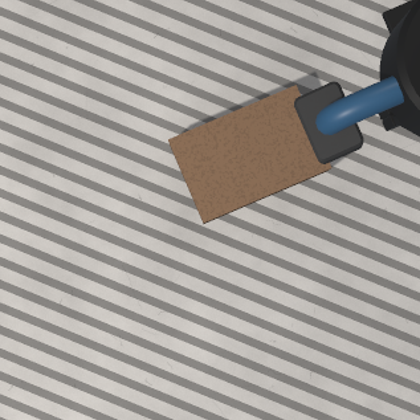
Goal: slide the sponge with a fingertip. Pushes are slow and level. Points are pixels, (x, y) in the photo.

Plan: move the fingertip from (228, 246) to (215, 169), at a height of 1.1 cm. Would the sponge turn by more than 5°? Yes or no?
Yes
